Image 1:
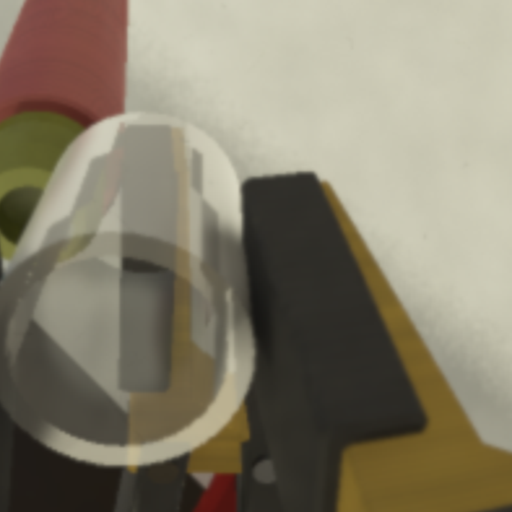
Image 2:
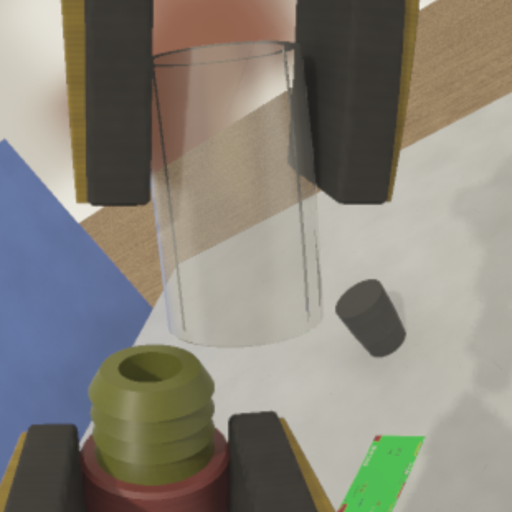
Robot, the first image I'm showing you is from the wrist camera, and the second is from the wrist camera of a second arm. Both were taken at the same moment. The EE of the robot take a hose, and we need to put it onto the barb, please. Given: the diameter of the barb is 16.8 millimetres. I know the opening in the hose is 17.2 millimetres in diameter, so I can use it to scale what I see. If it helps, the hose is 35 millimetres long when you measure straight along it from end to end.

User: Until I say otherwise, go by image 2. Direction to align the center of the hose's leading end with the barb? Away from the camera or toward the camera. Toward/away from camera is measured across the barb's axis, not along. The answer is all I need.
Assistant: Toward
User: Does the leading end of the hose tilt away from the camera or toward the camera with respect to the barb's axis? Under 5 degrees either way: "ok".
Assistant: Toward
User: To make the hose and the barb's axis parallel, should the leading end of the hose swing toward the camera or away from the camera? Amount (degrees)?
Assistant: Away, 6 degrees
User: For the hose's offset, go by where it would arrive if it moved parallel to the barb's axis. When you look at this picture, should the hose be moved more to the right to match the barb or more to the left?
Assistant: left
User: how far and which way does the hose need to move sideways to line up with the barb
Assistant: 12.8 mm left
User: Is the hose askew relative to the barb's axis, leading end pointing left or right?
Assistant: Right
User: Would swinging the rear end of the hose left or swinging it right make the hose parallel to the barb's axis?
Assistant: Right
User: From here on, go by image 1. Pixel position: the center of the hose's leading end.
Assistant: [144, 203]
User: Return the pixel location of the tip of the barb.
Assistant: [30, 218]
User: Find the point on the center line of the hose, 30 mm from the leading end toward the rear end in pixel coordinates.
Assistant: [122, 326]
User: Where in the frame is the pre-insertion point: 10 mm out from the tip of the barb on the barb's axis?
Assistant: [20, 260]
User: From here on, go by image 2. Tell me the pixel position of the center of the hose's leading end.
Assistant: [245, 320]
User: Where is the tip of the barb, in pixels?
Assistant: [150, 366]
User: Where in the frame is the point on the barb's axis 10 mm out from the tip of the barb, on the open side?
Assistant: [146, 295]
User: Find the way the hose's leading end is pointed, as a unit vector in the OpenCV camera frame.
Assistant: [0.13, 0.97, 0.21]
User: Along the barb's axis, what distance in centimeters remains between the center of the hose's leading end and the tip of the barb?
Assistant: 0.39 cm
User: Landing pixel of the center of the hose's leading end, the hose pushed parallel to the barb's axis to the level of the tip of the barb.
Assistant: [245, 345]
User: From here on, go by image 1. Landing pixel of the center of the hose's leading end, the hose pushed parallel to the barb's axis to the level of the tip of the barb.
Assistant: [144, 188]
